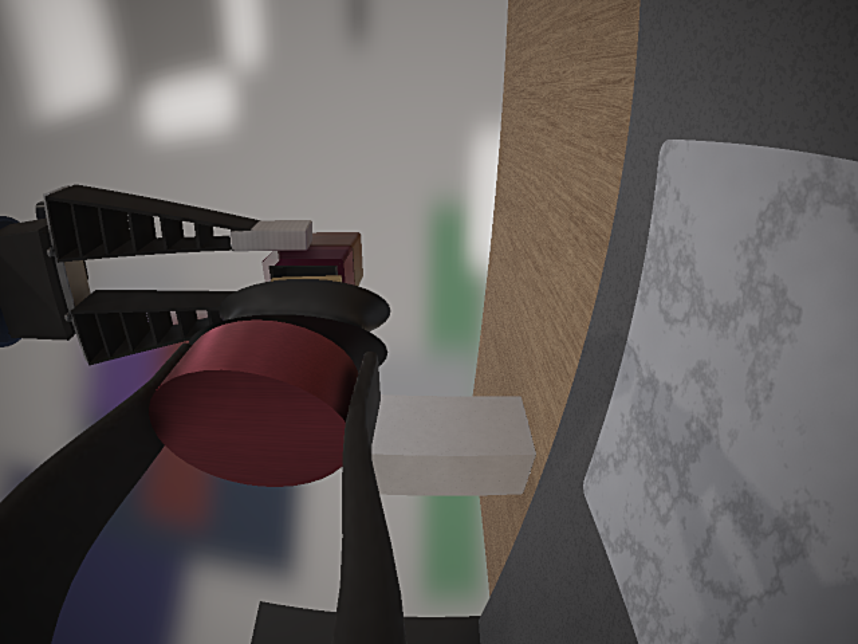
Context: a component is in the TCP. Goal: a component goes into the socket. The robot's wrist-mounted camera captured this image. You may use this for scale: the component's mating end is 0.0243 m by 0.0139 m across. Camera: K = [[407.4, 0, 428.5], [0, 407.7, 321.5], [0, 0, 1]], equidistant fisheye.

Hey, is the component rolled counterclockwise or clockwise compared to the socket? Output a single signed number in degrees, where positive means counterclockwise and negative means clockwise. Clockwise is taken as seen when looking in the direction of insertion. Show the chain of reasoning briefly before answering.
Across its leading end, its midline runs from [278, 295] to [341, 293]
Matched to the socket, that would run from [278, 295] to [341, 293]
So it's rolled about 0°
Answer: 0
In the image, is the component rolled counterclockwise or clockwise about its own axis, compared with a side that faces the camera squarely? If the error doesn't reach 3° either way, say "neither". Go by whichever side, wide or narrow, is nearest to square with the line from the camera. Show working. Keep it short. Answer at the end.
Across its leading end, its midline runs from [278, 295] to [341, 293]
Square to the camera, that would run from [280, 278] to [338, 309]
So it's rolled about 32° counterclockwise
Answer: counterclockwise
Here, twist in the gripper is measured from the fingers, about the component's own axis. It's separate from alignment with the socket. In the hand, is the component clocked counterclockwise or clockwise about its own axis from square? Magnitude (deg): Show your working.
Across its leading end, its midline runs from [278, 295] to [341, 293]
Square in the fingers, that would run from [278, 295] to [341, 293]
So it's rolled about 0°
Answer: 0°
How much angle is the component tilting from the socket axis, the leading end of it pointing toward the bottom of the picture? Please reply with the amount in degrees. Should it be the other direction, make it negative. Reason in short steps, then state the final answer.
Leading end at [309, 294]
50 mm back along its center line: [267, 378]
If it were straight, that would be at [253, 381]
The difference has a component of 3.3 px toward the top of the picture
At about 3.41 px/mm, that's 3.3 / 3.41 = 1.0 mm
Its tail end leans asin(1.0 / 50) = 1° that way, so its leading end points toward the bottom of the picture
Answer: 1
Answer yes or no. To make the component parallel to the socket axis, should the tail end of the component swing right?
no
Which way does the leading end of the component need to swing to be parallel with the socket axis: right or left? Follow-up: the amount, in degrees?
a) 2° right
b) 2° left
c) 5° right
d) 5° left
c
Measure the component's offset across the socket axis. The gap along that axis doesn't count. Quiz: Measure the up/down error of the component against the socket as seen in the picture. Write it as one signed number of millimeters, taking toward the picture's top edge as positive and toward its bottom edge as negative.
+2.6 mm
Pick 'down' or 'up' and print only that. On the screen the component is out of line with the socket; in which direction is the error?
up
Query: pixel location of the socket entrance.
[304, 286]
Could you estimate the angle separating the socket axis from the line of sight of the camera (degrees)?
30
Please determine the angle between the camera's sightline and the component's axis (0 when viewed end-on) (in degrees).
27
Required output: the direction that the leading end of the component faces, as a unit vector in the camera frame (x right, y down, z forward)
[-0.05, -0.46, 0.88]
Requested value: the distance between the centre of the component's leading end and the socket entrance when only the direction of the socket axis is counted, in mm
12.6
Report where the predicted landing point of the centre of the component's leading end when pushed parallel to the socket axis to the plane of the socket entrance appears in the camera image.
[318, 280]
